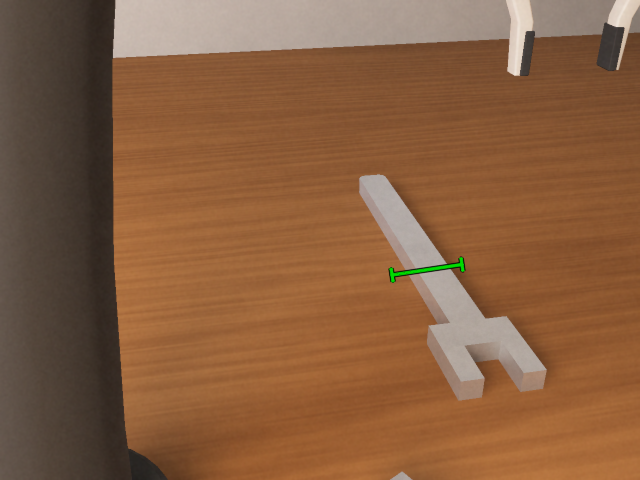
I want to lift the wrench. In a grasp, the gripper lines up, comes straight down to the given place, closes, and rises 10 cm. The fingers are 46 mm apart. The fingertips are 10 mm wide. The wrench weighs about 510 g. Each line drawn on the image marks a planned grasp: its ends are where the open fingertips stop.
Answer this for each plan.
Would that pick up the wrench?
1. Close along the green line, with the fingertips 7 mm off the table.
Yes.
